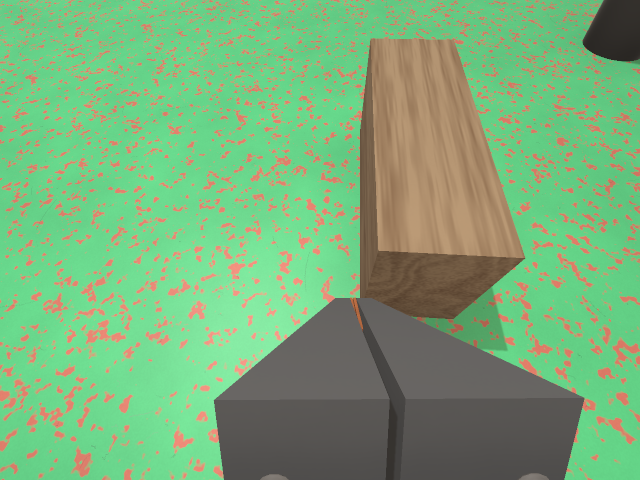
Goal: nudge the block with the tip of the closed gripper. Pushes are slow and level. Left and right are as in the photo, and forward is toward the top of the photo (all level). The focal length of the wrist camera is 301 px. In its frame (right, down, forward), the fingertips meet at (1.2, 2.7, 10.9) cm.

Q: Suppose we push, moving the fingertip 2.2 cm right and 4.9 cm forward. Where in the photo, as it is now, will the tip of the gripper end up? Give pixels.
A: (394, 207)

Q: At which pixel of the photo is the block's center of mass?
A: (409, 169)

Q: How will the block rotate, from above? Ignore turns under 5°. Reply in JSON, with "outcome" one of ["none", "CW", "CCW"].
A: {"outcome": "none"}

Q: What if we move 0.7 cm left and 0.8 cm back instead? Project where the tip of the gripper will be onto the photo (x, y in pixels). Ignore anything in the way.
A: (333, 337)

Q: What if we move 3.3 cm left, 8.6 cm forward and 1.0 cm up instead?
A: (276, 136)
